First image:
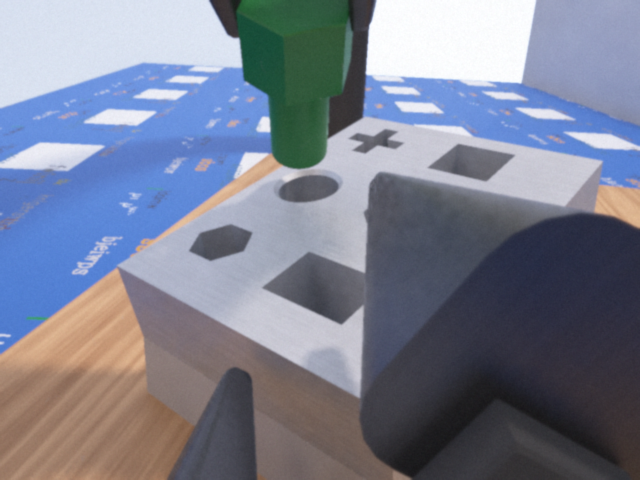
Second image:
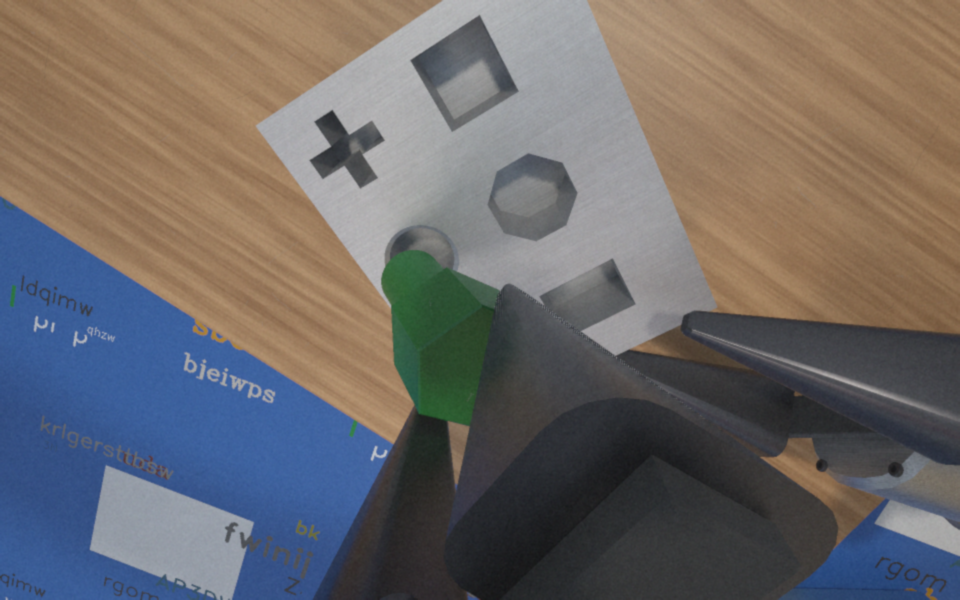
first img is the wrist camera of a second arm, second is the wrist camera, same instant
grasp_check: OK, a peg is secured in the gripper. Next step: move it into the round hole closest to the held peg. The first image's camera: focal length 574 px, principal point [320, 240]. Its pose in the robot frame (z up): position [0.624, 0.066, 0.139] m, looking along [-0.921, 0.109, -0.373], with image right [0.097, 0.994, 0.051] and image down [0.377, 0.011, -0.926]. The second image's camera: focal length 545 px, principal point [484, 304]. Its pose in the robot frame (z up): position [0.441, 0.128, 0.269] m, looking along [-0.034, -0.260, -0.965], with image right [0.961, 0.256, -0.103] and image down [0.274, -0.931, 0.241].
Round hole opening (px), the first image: [307, 185]
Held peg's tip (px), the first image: [299, 148]
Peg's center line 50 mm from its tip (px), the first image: [297, 32]
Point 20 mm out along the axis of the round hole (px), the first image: [301, 137]
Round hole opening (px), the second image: [421, 260]
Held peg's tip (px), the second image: [411, 279]
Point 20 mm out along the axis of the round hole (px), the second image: [417, 283]
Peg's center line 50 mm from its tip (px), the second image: [464, 349]
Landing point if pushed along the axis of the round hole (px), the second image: [415, 262]
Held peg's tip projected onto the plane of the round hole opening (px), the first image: [304, 183]

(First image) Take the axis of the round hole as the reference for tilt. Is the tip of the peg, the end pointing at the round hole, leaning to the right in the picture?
No

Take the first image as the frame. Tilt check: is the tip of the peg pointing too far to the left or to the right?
left

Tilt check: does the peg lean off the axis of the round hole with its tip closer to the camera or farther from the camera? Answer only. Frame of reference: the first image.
Farther

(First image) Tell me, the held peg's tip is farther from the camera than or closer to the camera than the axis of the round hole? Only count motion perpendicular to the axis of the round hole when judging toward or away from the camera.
Farther

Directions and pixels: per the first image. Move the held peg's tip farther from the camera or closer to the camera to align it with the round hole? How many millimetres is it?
Closer, 2.1 mm

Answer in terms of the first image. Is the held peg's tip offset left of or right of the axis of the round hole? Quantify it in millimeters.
Left, 1.4 mm

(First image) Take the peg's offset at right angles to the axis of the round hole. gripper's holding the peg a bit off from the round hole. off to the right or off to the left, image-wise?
to the left

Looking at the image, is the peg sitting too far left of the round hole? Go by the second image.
Yes

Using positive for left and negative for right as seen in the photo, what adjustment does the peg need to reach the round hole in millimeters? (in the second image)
-2.2 mm
